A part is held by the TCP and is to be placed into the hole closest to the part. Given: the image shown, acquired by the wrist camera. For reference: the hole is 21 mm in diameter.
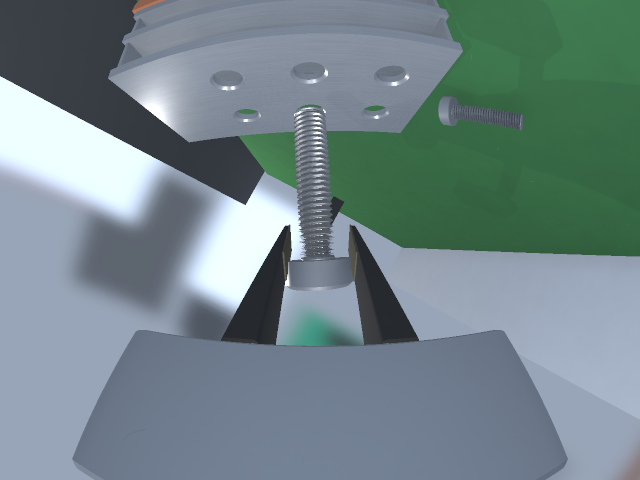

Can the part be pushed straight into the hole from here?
Yes. It's lined up and straight, so guide it straight in.

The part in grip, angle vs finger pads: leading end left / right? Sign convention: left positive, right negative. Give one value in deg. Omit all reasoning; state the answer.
3
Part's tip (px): (309, 114)
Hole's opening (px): (309, 73)
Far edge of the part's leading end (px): (309, 120)
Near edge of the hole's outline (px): (309, 64)
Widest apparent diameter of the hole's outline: 32 px
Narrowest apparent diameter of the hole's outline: 18 px
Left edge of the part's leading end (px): (294, 114)
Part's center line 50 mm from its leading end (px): (313, 191)
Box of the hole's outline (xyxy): [293, 64, 325, 81]
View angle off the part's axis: 60 deg
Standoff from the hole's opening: 32.3 mm
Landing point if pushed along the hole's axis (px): (308, 73)
